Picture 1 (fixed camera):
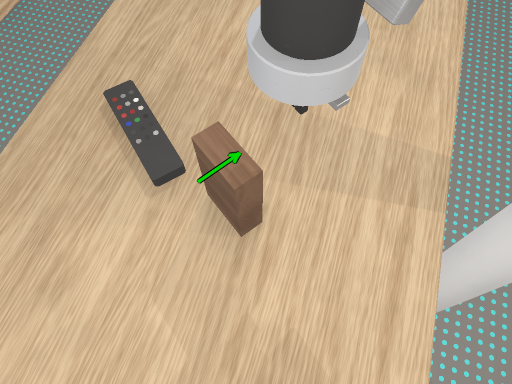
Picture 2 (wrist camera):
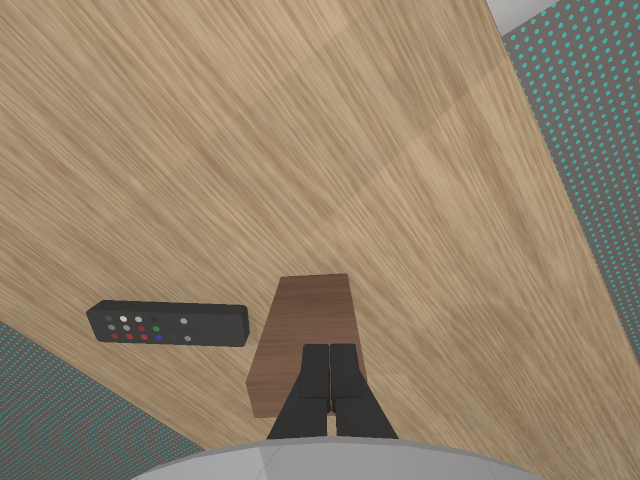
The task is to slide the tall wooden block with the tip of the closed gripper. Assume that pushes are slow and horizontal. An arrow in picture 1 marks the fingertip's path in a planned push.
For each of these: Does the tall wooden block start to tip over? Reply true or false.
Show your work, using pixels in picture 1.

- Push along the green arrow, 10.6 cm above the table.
Center of mass: [230, 184]
Path: [199, 181] to [238, 154]
The push is 10.6 cm up, and the edge of the base is 1.6 cm past the center of mass.
Tipping takes table friction over about 0.2, and most tables have more.
Answer: true
